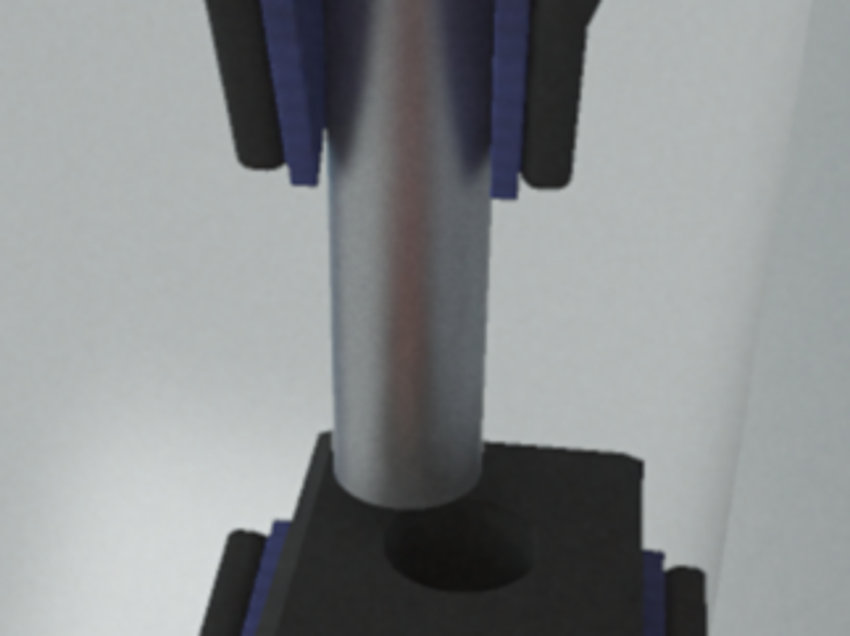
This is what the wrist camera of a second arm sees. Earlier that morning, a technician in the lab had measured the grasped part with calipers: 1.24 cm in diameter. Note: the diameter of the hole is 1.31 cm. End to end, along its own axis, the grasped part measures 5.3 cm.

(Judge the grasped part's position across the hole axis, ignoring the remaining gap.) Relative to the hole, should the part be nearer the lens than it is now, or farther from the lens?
Nearer
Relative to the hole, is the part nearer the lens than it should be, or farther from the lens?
Farther
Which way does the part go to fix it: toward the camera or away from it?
Toward the camera, 6.4 mm.
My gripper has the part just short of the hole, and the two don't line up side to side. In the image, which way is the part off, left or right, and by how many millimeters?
Left, 4.7 mm
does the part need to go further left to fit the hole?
no
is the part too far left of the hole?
yes
